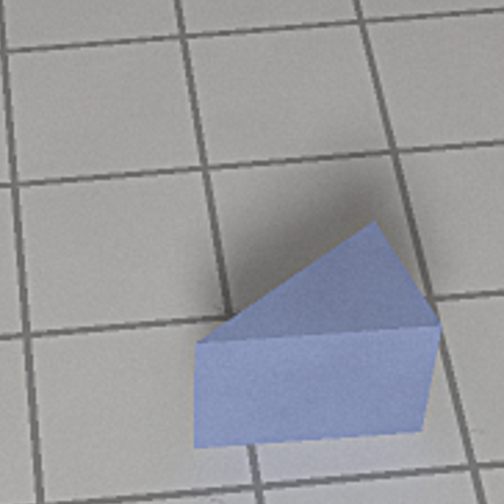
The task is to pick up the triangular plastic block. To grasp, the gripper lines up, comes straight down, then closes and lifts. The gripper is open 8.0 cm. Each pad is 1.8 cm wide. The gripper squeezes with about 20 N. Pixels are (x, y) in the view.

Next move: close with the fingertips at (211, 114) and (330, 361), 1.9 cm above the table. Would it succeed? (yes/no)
no
